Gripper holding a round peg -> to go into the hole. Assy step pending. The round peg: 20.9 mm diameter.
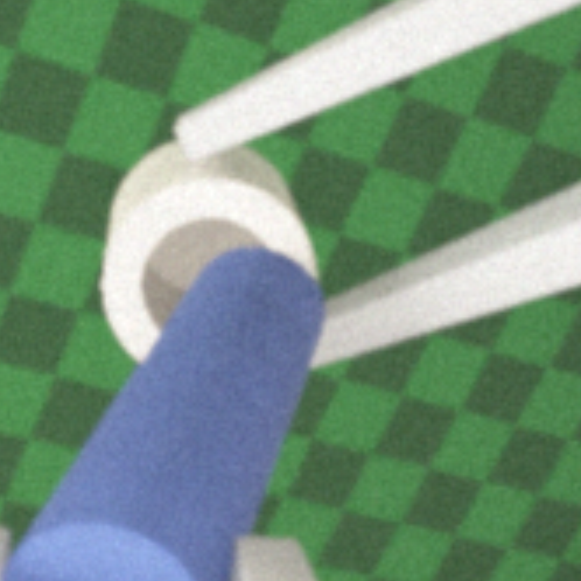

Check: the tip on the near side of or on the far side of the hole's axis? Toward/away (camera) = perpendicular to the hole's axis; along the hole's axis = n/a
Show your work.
Tip at (255, 313), hole at (209, 285)
Gap along the axis ≈ 2.3 mm
Pushed straight in, it lands at (254, 309)
Its miss has a component of 30.9 px to the far side
Scale that way ≈ 6.36 px/mm
Offset = 30.9 / 6.36 = 4.9 mm
Final answer: far side
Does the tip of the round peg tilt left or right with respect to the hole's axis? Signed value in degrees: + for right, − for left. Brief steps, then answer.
Tip at (255, 313)
50 mm back along its center line: (193, 436)
If it were straight, that would be at (279, 424)
The difference has a component of 86.3 px left
At about 8.24 px/mm, that's 86.3 / 8.24 = 10.5 mm
Its rear end leans asin(10.5 / 50) = 12° that way, so its tip points right
Final answer: 12
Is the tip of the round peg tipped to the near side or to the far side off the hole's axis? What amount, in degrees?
0°
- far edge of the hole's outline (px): (220, 350)
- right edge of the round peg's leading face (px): (324, 305)
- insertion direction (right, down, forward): [0.03, -0.34, 0.94]
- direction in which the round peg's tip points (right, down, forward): [0.23, -0.37, 0.90]
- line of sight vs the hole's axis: 15°
